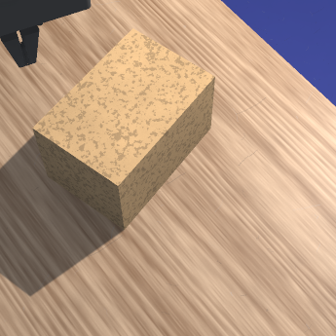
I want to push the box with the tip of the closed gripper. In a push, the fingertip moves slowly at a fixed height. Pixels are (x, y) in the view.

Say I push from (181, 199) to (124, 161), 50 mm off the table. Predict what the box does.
It slides, and turns clockwise by about 20° (seen from above).

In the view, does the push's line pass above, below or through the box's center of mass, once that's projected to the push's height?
Below it

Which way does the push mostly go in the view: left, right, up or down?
left
